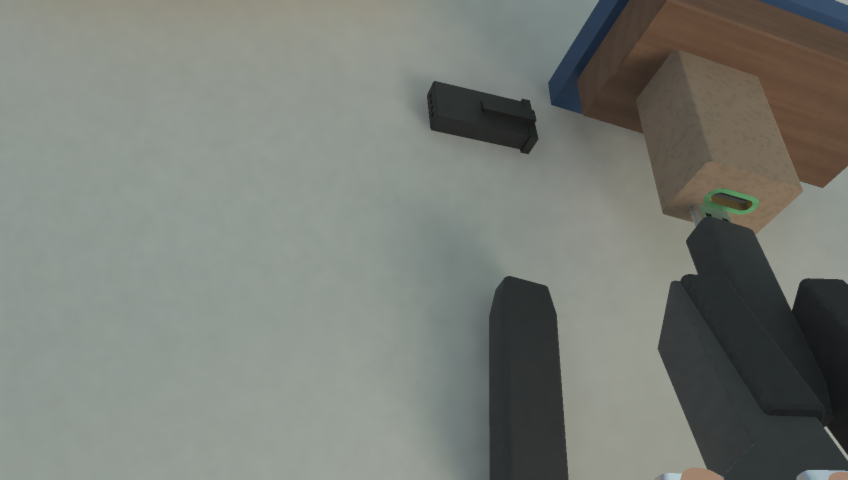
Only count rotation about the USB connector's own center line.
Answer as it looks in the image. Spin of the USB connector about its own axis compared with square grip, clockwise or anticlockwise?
Clockwise
